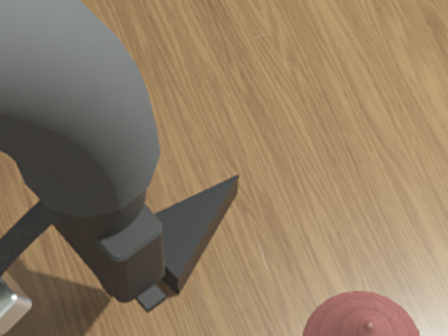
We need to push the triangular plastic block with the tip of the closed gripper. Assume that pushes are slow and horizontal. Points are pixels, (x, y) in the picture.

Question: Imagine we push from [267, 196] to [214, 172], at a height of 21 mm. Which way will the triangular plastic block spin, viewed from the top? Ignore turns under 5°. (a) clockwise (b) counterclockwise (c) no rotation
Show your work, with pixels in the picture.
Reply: In the picture, it goes mostly left.
The center of mass is at [180, 235].
The push's line passes above the center of mass.
Pushing left, above the center of mass, turns it counterclockwise.
Answer: b
